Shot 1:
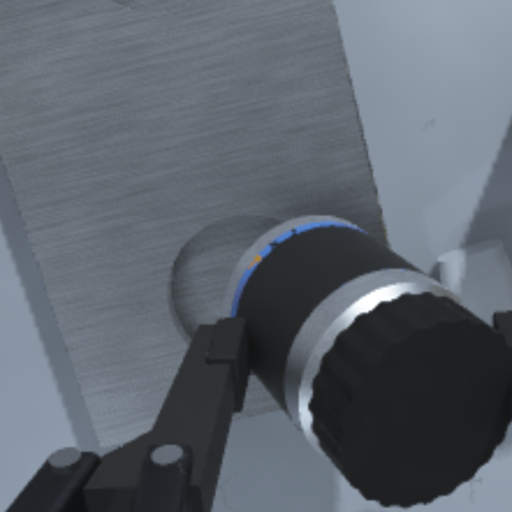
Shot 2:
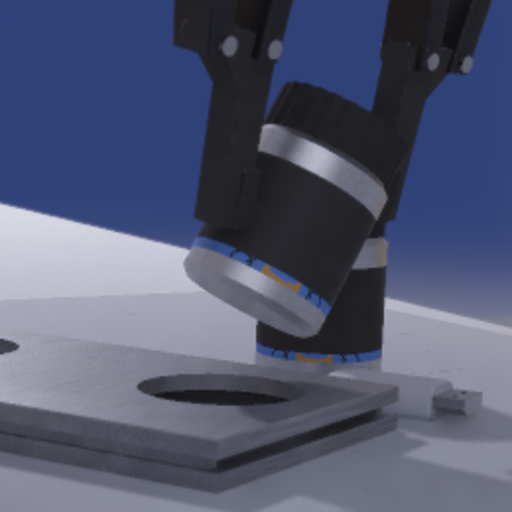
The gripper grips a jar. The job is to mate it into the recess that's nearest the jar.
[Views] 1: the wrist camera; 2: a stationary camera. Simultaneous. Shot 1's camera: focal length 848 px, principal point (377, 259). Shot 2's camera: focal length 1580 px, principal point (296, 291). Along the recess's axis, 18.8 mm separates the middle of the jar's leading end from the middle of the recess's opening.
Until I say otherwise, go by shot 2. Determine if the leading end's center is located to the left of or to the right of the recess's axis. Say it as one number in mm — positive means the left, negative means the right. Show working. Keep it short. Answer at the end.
Leading end at (246, 305), recess at (220, 388)
Gap along the axis ≈ 18.8 mm
Pushed straight in, it lands at (243, 379)
Its miss has a component of 22.0 px to the right
Scale that way ≈ 4.02 px/mm
Offset = 22.0 / 4.02 = 5.5 mm
Answer: -5.5

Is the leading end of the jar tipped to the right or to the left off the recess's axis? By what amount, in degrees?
25° left

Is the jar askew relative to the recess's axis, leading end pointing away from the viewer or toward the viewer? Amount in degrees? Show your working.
If it were straight, the jar would be seen about 82° from end-on
It's seen about 97° from end-on
Its back end leans 97 - 82 = 15° away from the viewer, so its leading end points toward the viewer
Answer: 15° toward

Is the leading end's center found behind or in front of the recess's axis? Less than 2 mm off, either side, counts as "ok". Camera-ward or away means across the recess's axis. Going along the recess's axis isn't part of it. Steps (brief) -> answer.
Shot 2: leading end at (246, 305), recess at (220, 388)
Shot 1: leading end at (303, 294), recess at (251, 297)
Let g be the gap along the axis, d the offset away from shot 2's camera, and s the offset to the right in shot 2
s ≈ 5.5 mm
In shot 2 it looks 21.2 mm out along the axis: 0.98 g + 0.19 d = 21.2
In shot 1 it looks -5.0 mm out along the axis: 0.31 g - 0.89 d + 0.33 s = -5.0
Solving: g = 18.9 mm, d = 14.2 mm
Answer: behind

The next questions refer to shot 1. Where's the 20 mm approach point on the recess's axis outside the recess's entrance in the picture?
(240, 323)

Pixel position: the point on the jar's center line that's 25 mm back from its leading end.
(354, 342)

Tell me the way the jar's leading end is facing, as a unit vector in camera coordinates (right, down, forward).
[-0.48, -0.35, 0.80]

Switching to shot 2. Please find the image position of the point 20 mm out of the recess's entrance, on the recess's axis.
(224, 307)

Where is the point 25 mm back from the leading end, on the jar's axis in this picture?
(292, 219)

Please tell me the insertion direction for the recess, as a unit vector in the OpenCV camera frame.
[-0.05, 0.99, 0.12]

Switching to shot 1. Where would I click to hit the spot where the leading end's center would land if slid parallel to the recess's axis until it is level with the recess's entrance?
(308, 272)
